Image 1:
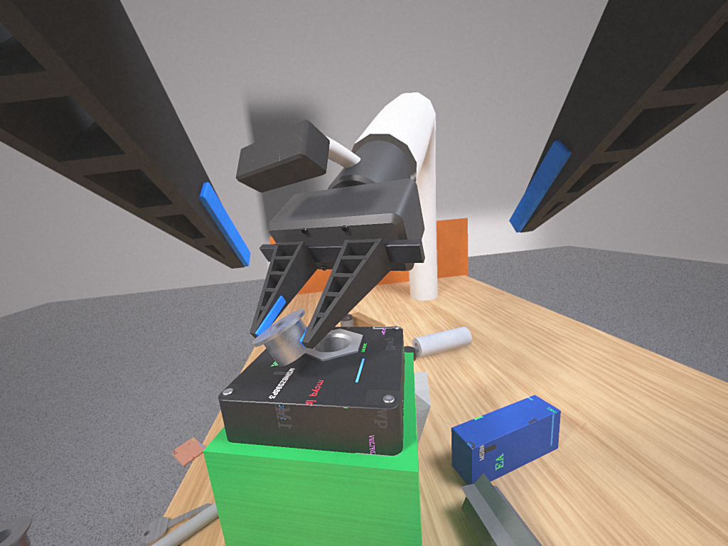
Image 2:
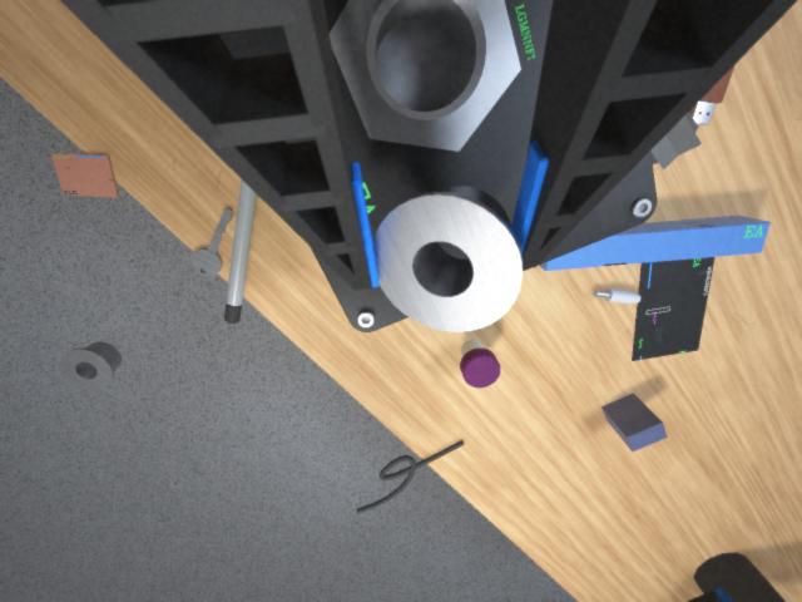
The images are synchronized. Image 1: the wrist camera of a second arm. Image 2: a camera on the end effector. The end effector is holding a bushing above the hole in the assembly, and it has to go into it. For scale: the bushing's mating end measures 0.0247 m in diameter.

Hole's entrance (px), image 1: [332, 342]
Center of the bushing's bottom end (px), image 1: [297, 351]
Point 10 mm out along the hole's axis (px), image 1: [330, 329]
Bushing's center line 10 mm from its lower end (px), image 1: [287, 337]
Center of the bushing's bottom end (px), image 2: [462, 234]
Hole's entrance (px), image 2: [426, 53]
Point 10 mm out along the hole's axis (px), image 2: [432, 44]
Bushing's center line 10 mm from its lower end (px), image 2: [452, 252]
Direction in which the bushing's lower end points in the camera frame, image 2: [0.34, -0.56, 0.76]
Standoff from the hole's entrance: 14.8 mm
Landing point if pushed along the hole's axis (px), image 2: [452, 223]
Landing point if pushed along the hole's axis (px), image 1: [300, 374]

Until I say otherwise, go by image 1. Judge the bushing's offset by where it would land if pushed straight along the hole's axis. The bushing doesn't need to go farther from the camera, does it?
Yes, it does.

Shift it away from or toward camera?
Away

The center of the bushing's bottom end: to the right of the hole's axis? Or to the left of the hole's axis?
Left

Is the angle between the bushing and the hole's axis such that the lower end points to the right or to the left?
Right

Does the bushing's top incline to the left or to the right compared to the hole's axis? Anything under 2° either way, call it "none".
Left

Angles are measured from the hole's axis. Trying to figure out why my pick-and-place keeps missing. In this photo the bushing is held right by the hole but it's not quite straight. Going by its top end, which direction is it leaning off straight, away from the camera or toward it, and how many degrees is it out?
Away from the camera, 8.0°

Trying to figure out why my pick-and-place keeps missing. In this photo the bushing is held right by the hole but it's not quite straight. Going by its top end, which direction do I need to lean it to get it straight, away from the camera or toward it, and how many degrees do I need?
Toward the camera, 8.0°

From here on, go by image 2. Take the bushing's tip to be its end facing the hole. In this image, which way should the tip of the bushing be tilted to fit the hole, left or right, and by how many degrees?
Left, 23.2 degrees

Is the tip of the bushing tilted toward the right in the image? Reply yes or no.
yes
